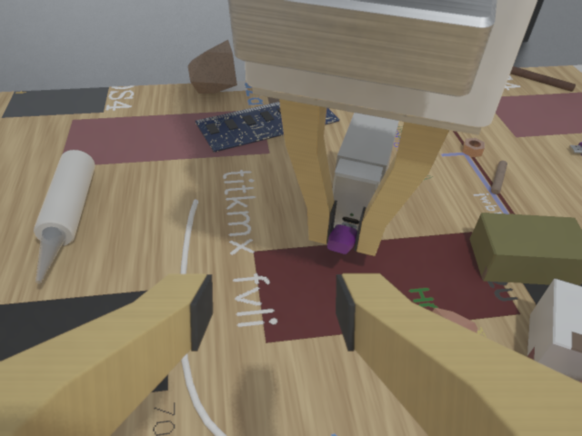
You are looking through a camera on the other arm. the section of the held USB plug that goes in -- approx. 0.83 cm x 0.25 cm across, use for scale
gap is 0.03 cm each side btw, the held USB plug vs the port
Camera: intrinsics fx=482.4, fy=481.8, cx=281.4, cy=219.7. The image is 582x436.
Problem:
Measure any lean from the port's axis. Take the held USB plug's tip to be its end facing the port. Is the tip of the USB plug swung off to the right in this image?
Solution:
Yes.
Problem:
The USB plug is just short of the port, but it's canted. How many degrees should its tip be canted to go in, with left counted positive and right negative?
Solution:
+5°
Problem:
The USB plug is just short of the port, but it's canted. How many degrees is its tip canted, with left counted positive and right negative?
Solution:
-5°
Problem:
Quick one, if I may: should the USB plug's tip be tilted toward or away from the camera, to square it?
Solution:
Toward
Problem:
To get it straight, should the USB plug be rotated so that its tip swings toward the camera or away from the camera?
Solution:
Toward the camera
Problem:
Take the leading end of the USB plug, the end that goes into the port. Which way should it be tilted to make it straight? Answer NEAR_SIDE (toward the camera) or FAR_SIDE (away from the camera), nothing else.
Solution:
NEAR_SIDE
